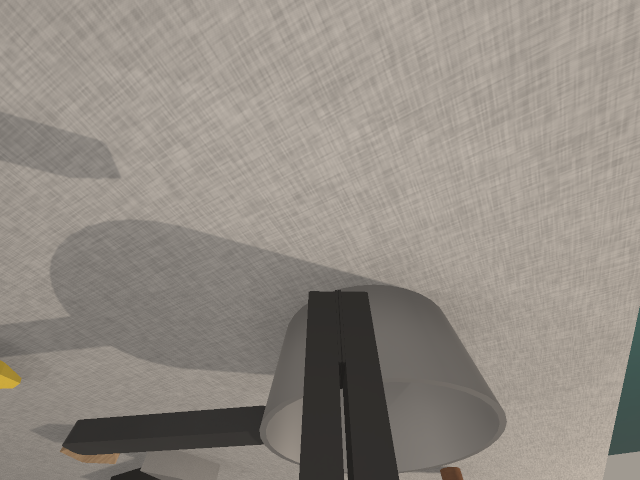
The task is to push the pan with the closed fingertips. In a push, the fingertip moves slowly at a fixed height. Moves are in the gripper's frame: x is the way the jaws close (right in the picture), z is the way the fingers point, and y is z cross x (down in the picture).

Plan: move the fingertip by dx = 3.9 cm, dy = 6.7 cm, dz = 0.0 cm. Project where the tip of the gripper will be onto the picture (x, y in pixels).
(405, 389)

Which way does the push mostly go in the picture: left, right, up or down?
down

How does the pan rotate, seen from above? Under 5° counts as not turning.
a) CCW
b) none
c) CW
c

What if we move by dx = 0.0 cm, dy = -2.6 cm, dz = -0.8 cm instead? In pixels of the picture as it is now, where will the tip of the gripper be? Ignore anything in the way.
(341, 267)

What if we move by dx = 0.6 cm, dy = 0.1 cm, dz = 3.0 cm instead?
(346, 256)
